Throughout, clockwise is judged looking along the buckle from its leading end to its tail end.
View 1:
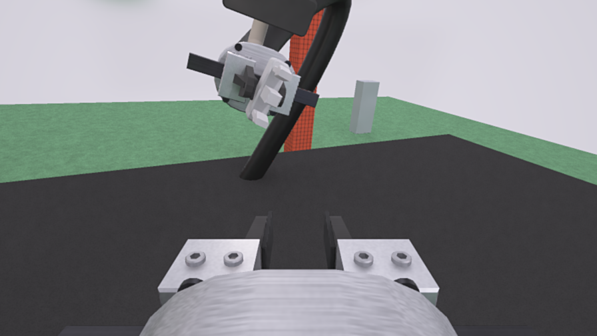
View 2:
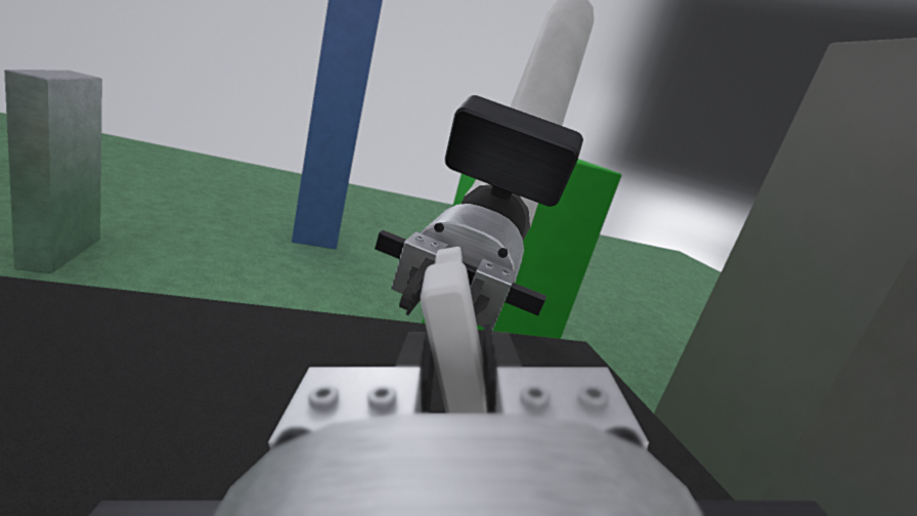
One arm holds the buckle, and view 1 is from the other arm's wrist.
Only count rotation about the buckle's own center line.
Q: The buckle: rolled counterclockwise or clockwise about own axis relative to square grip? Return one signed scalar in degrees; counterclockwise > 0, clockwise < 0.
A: -10.1
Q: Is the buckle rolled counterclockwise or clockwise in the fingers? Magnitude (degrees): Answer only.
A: Clockwise, 10.1 deg
